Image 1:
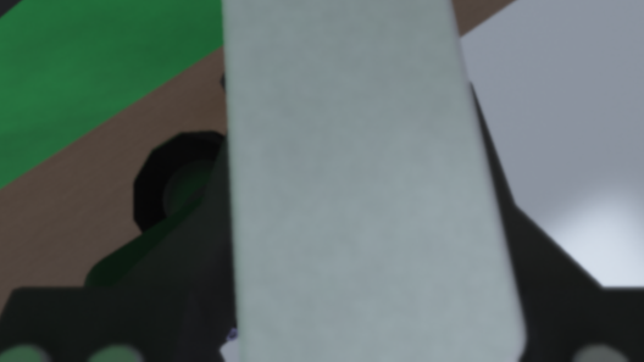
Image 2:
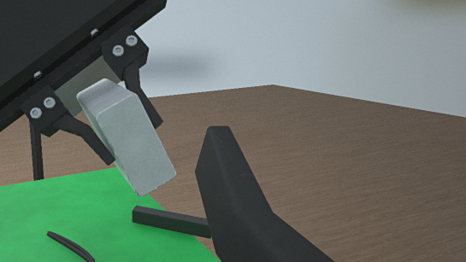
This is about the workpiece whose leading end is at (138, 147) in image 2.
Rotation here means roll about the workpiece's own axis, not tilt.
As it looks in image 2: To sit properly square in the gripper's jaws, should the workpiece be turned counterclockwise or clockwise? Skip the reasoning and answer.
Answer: counterclockwise
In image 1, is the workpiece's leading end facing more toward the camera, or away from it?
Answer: away
